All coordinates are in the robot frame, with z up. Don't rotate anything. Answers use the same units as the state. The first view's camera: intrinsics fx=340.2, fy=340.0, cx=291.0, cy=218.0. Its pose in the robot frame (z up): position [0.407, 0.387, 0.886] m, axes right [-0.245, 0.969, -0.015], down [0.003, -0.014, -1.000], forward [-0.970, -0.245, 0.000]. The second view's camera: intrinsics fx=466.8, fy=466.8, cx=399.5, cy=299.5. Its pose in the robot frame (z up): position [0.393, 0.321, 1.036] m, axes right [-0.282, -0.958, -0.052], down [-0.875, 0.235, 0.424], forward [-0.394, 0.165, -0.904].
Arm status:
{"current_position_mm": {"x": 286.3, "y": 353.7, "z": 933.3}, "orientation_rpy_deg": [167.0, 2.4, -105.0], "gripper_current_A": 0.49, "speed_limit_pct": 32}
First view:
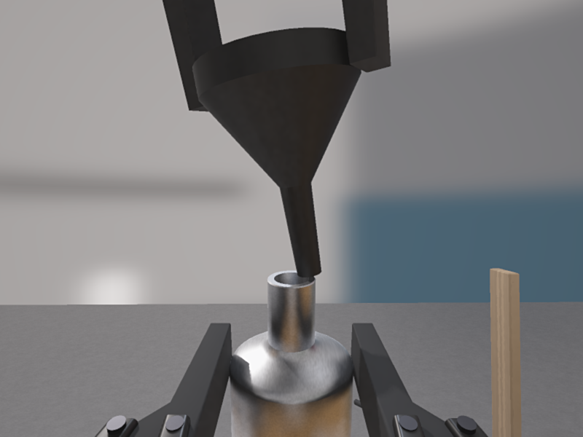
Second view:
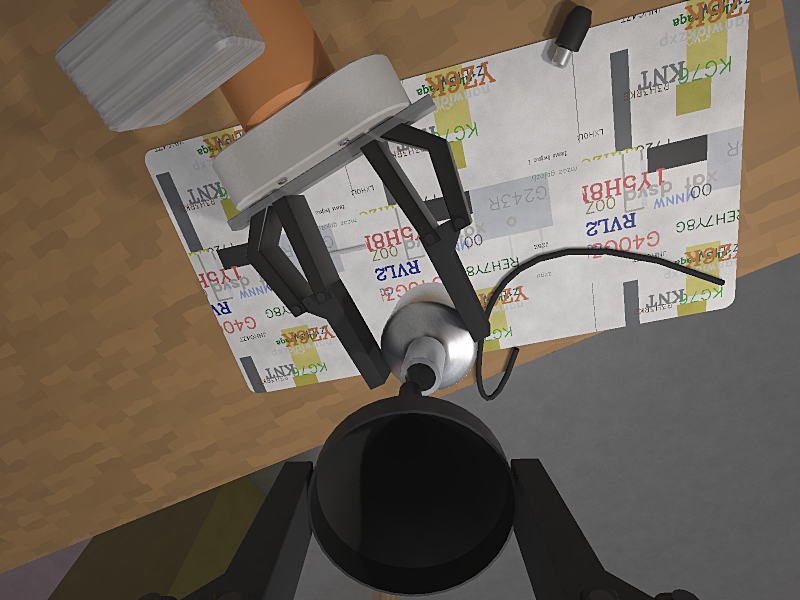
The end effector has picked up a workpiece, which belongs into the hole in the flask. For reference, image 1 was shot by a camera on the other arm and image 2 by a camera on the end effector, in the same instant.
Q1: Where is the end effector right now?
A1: {"x": 286.3, "y": 353.7, "z": 933.3}
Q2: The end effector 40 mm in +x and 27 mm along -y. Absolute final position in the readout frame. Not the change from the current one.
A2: {"x": 326.3, "y": 326.7, "z": 933.3}
